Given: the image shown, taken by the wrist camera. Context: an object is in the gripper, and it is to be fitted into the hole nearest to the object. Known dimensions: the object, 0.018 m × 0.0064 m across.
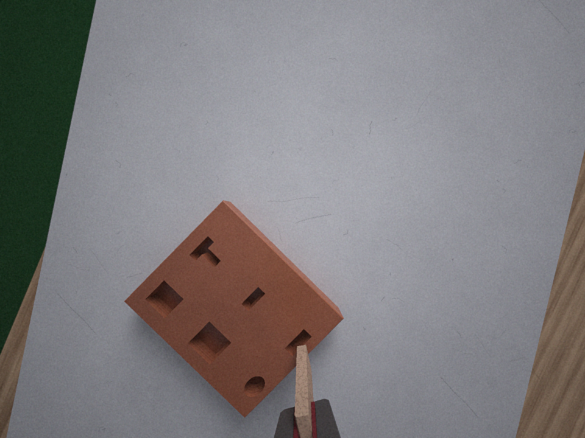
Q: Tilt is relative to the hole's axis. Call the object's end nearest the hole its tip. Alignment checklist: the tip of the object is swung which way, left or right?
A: right
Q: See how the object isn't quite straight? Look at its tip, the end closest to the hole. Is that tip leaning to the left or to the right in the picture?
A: Right
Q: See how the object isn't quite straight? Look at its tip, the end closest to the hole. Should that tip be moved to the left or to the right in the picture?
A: Left
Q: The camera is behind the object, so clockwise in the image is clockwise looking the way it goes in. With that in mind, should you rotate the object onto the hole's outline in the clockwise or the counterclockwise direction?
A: Rotate it in the clockwise direction.
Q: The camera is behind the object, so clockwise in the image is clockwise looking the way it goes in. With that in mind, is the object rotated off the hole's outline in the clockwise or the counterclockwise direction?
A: It's rotated off in the counterclockwise direction.
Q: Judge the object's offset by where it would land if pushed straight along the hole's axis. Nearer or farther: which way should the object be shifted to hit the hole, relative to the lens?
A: Nearer
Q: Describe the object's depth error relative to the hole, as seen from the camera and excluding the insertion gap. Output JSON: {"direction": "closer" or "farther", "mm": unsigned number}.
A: {"direction": "farther", "mm": 10.7}
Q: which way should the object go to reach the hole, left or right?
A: left
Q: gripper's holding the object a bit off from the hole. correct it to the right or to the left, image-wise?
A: to the left
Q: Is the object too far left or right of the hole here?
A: right
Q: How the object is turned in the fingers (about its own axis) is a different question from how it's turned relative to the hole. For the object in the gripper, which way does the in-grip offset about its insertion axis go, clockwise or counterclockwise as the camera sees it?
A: clockwise
